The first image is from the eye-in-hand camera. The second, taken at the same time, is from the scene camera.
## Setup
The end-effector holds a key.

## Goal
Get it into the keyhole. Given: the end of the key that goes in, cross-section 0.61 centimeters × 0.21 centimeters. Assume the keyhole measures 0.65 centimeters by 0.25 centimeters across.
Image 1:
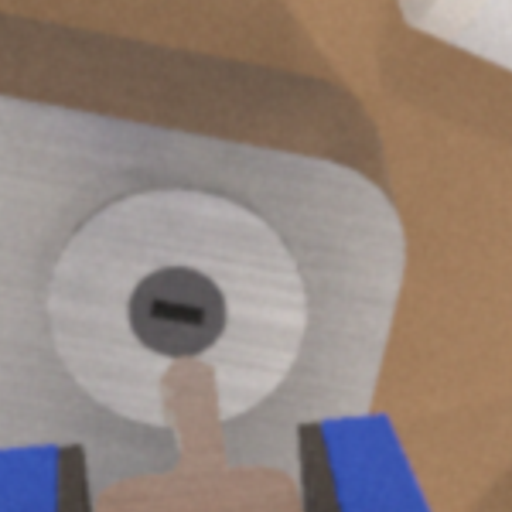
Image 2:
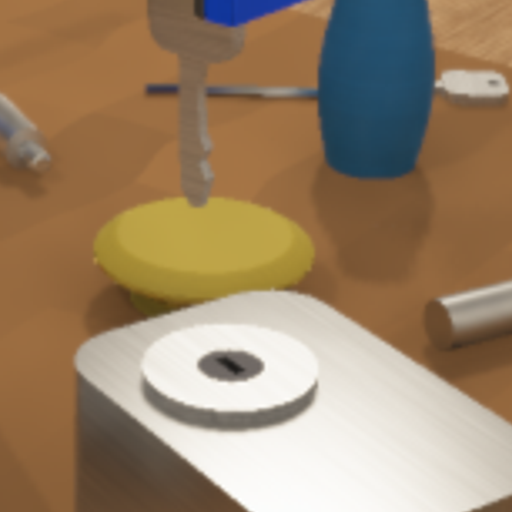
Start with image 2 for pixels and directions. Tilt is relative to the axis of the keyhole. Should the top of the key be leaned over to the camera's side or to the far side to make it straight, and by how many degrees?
To the camera's side, 2 degrees.

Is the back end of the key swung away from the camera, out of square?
Yes

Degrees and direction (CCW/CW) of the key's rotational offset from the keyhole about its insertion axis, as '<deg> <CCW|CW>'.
15 CCW

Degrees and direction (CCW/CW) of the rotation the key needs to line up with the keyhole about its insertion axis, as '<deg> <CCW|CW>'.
15 CW

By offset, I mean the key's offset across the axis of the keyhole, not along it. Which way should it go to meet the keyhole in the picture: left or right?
Right

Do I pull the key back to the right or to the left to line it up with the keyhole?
right

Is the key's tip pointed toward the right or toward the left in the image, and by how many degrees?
Toward the right, 2°

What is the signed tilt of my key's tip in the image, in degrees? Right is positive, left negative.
2°

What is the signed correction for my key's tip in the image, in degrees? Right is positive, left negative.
-2°

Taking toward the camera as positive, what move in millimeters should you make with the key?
-5 mm

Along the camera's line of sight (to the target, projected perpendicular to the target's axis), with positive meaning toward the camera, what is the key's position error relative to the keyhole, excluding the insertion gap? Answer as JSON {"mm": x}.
{"mm": 5}
